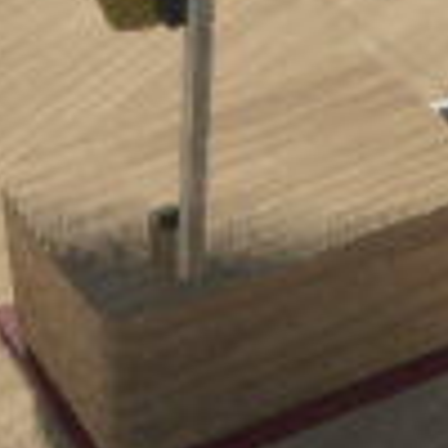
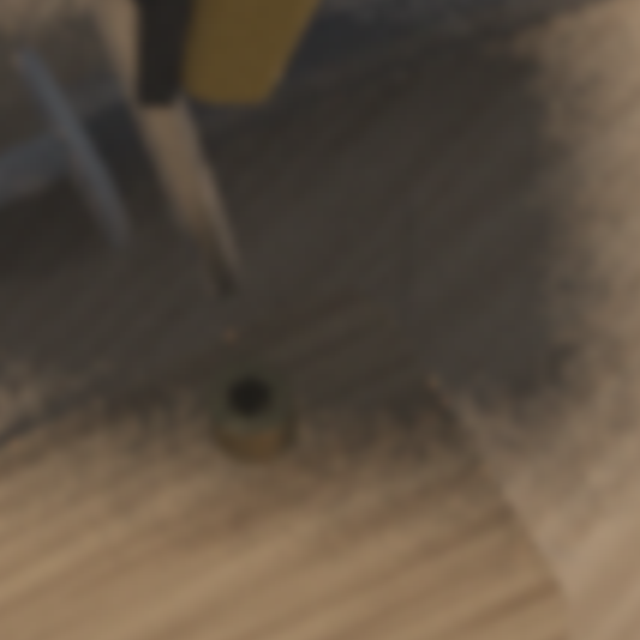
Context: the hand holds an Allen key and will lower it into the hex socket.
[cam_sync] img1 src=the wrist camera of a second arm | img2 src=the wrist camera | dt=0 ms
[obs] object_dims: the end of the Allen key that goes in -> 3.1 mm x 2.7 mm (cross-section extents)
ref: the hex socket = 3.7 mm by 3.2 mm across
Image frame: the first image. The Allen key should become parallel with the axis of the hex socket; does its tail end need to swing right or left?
Left

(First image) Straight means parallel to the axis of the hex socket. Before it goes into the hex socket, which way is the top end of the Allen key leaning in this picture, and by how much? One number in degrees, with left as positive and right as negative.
-3°

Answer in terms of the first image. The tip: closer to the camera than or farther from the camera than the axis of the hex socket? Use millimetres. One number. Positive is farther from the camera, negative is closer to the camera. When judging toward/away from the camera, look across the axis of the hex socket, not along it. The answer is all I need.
-9.5

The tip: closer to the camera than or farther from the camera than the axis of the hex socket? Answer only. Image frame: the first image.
Closer

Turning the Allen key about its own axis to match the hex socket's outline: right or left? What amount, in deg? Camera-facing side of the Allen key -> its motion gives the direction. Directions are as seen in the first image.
Can't tell exactly from this view: probably between 7° right and 43° right. I'd look again from closer, or from another side.
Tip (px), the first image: (190, 273)
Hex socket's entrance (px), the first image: (175, 220)
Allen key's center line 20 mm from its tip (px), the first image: (195, 125)
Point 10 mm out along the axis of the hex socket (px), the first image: (172, 151)
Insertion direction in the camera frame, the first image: [0.08, 0.76, 0.64]
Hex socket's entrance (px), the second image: (249, 397)
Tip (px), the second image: (224, 282)
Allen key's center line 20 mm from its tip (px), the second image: (170, 138)
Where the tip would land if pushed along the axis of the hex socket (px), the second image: (224, 284)
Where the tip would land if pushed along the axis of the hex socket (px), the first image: (190, 275)

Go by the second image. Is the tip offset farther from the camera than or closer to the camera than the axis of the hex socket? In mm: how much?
9.7 mm farther

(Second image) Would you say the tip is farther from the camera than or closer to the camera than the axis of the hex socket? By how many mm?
9.7 mm farther
